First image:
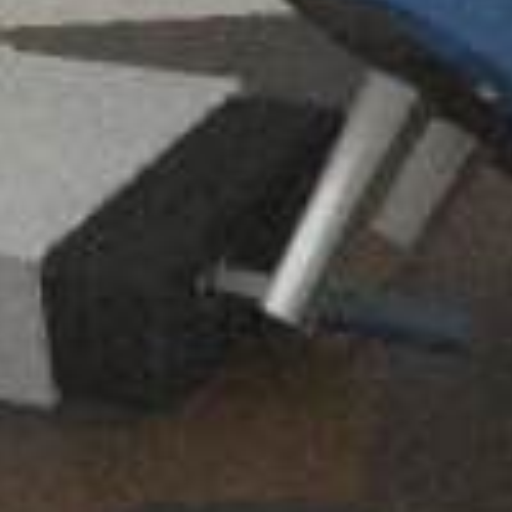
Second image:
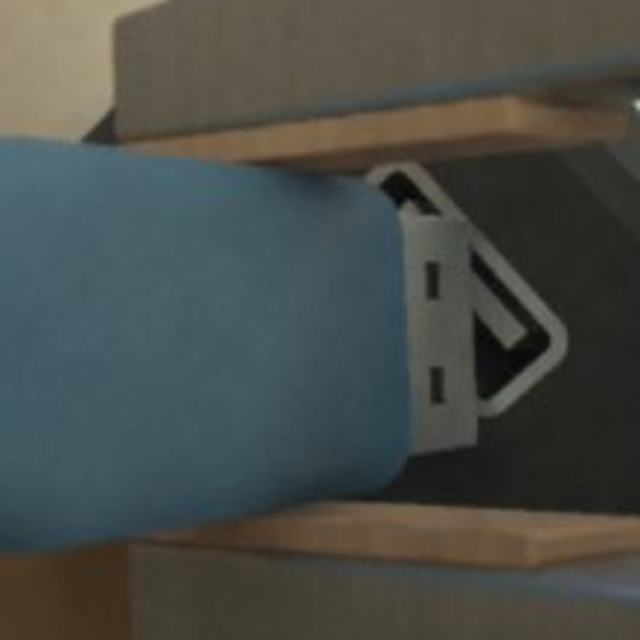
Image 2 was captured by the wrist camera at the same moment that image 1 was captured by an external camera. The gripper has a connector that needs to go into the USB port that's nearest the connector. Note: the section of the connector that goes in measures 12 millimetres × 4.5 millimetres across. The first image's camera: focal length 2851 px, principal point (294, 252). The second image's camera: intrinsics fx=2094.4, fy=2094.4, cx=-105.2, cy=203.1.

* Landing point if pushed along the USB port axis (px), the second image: (440, 332)
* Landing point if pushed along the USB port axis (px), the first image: (223, 283)
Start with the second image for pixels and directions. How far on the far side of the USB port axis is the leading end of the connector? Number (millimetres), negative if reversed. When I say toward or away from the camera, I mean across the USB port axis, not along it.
0.1
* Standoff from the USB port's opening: 1.1 mm
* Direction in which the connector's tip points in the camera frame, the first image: [-0.88, -0.18, 0.43]
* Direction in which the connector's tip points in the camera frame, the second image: [0.58, 0.04, 0.81]
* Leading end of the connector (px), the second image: (433, 332)
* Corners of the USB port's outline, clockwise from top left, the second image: (331, 229), (399, 165), (557, 341), (483, 406)
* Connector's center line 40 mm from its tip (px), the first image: (427, 326)
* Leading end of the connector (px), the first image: (228, 284)
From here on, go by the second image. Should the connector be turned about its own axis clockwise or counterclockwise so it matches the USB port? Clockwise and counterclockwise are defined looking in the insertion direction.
Counterclockwise
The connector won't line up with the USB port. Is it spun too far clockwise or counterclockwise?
It's spun 39.6° too far clockwise.
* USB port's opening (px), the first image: (217, 279)
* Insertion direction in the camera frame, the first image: [-0.89, -0.14, 0.43]
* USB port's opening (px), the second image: (440, 284)
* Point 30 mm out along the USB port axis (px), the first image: (367, 304)
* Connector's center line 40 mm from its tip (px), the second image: (42, 342)
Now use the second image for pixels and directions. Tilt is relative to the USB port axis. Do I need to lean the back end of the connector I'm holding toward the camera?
Yes.
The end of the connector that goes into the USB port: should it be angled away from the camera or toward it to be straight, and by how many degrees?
Away from the camera, 2.2°
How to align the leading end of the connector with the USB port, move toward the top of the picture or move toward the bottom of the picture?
Up
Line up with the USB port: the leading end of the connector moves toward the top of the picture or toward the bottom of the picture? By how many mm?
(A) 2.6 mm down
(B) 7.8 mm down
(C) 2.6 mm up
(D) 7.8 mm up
C
